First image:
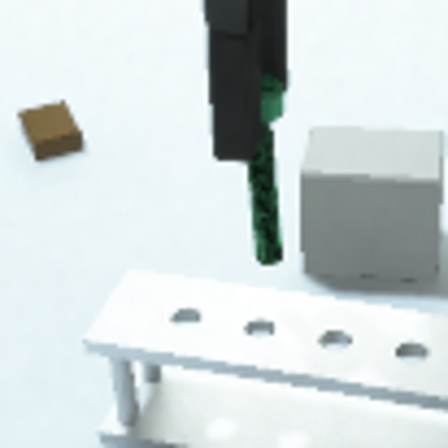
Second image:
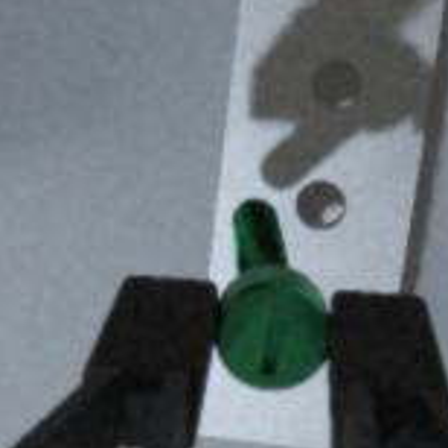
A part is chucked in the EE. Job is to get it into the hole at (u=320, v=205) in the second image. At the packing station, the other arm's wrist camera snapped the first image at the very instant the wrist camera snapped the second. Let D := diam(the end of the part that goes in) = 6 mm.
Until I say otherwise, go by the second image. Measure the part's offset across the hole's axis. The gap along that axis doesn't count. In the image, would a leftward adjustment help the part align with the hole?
No
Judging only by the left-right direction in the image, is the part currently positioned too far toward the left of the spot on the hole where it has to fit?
Yes
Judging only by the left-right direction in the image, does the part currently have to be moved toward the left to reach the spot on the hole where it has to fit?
No
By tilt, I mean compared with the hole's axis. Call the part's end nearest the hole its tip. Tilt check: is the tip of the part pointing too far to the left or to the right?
left
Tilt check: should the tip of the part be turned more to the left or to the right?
right
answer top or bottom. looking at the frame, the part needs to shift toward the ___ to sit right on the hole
bottom
